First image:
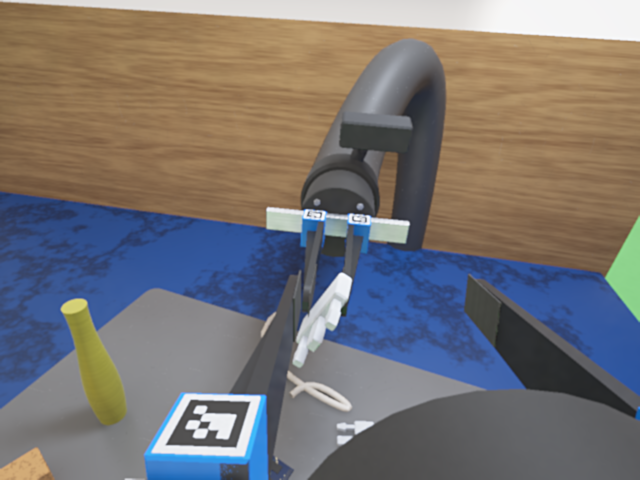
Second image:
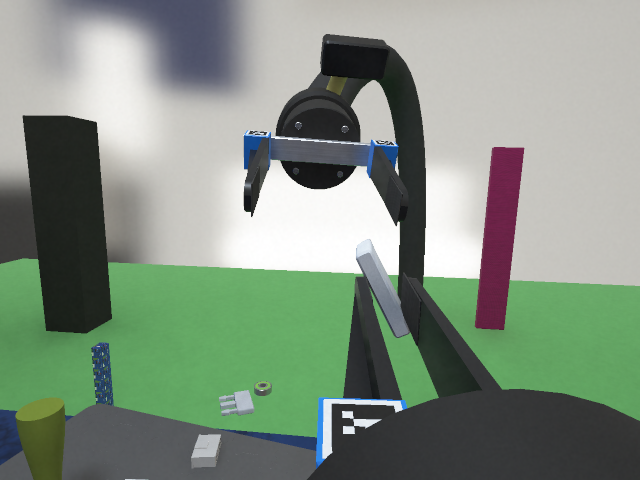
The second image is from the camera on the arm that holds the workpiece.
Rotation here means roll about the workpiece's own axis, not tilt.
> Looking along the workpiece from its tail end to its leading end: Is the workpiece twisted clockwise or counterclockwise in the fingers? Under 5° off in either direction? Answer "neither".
Counterclockwise
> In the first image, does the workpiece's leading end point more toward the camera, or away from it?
Toward
